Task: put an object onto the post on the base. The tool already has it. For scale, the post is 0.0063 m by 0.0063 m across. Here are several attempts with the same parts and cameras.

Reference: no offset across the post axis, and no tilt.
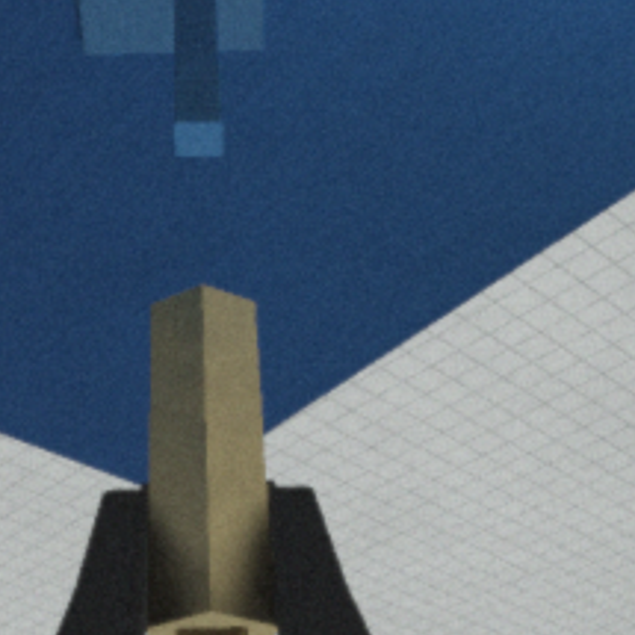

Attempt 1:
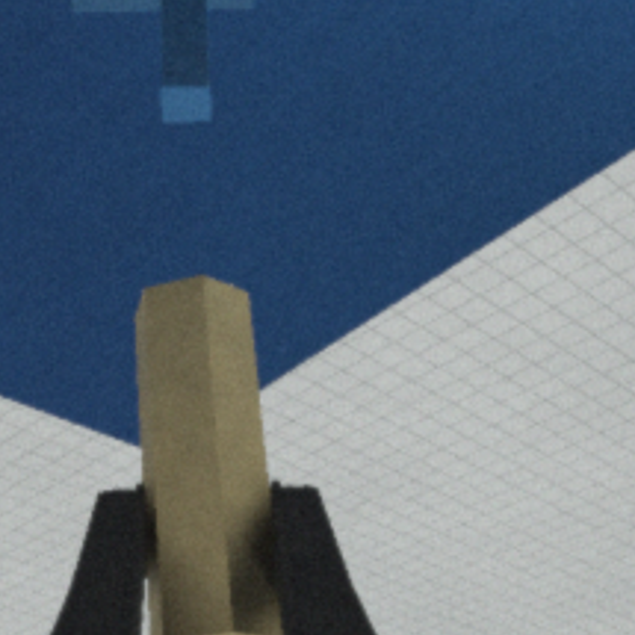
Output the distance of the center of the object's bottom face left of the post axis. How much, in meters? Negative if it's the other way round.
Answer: -0.0002
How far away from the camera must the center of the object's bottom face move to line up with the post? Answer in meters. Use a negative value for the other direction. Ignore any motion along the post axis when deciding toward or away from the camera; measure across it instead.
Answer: -0.0012
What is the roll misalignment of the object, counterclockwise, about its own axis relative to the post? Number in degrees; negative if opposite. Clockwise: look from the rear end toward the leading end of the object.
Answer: -12
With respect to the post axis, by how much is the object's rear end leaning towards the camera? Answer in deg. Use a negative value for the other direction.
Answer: -6
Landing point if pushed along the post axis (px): (187, 111)
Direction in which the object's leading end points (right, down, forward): [-0.07, -0.82, 0.57]

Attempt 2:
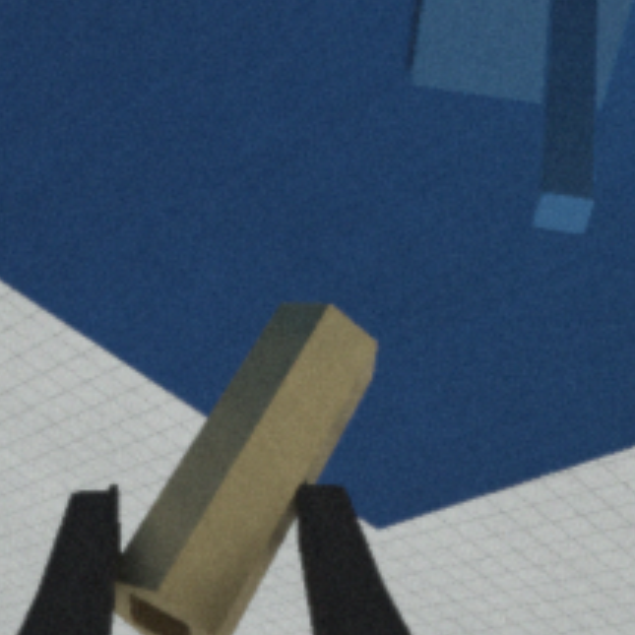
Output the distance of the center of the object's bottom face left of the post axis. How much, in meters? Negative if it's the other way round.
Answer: 0.0253
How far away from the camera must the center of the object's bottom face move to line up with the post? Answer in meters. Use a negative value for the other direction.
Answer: 0.0036
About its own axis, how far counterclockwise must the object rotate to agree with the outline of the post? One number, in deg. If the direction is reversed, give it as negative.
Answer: 0
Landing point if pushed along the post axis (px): (363, 169)
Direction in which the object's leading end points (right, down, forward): [0.49, -0.64, 0.59]

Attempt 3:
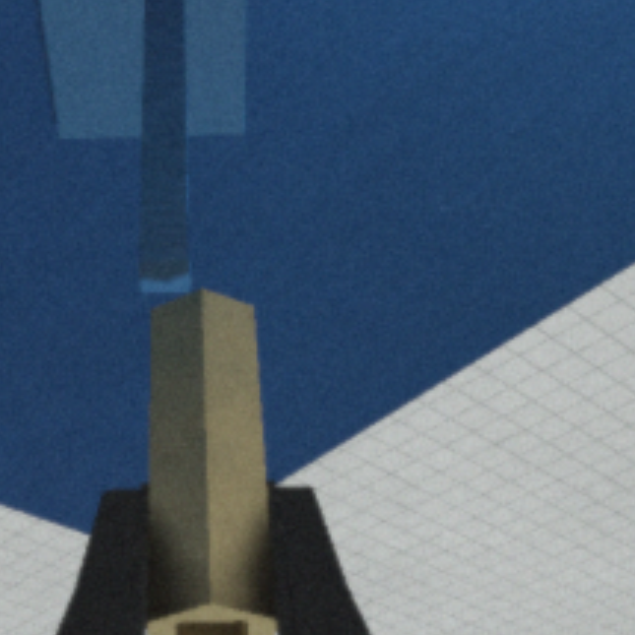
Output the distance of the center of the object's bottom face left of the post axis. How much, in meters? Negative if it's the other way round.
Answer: -0.0046
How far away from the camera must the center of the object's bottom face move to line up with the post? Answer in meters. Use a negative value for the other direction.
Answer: 0.0054
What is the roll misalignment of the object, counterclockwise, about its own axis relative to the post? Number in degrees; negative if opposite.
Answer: 0
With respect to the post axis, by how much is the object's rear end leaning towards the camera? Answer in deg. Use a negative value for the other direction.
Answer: 3
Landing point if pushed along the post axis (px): (200, 248)
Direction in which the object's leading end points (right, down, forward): [-0.01, -0.69, 0.73]

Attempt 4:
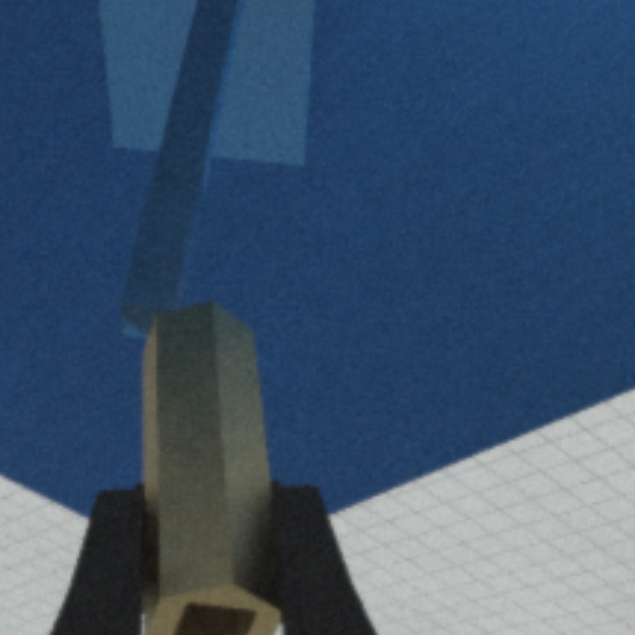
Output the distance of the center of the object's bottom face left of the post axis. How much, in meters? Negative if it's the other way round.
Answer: -0.0063
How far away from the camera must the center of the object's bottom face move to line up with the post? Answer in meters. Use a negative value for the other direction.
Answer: 0.0009
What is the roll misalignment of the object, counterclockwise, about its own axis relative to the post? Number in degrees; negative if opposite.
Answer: -15
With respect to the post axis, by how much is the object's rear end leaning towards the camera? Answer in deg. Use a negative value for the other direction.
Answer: 12
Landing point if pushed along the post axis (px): (199, 329)
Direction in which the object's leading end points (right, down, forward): [-0.03, -0.59, 0.80]

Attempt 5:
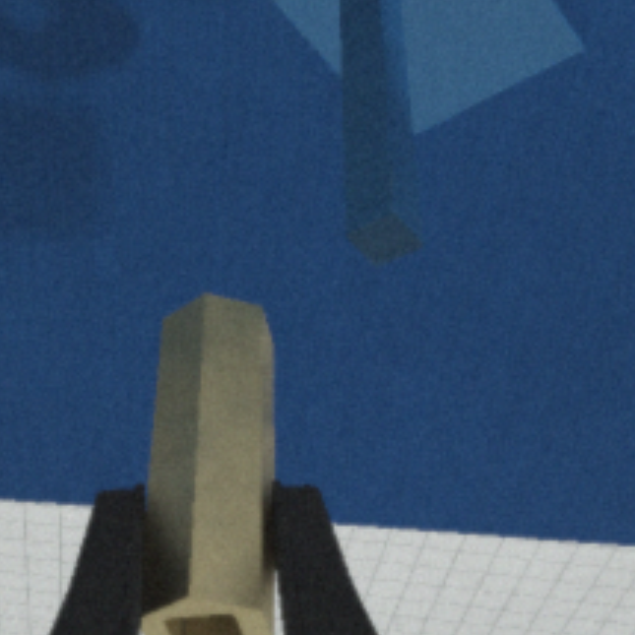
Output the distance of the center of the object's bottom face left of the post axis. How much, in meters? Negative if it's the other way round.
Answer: 0.0185
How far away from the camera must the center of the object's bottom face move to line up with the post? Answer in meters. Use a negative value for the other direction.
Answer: -0.0134
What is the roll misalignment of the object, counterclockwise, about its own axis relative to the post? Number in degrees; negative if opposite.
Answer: -25
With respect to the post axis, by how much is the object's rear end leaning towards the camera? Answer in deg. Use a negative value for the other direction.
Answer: 3
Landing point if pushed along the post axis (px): (219, 316)
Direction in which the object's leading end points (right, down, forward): [0.05, -0.65, 0.76]

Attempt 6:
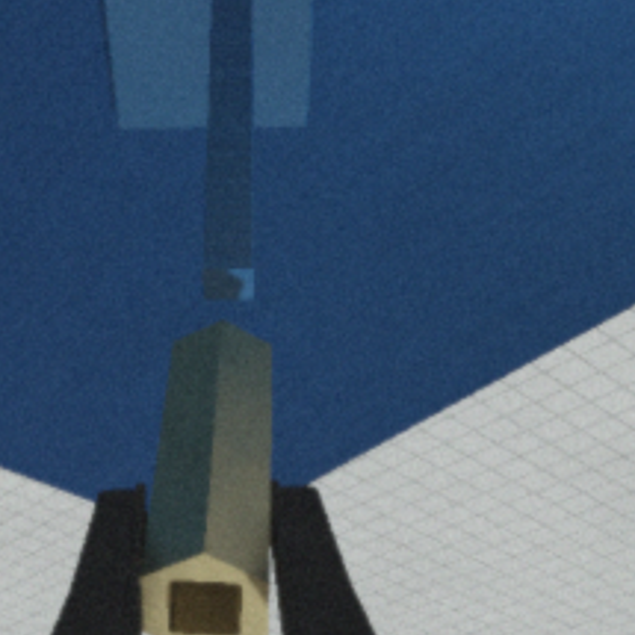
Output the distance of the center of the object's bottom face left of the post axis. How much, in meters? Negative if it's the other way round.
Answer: 0.0006
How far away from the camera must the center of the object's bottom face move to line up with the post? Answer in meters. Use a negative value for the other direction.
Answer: -0.0030
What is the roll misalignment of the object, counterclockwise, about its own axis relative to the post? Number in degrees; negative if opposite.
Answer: -1
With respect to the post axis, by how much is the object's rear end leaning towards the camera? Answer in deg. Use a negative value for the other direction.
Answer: 21
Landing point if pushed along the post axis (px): (223, 298)
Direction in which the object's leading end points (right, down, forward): [0.07, -0.45, 0.89]
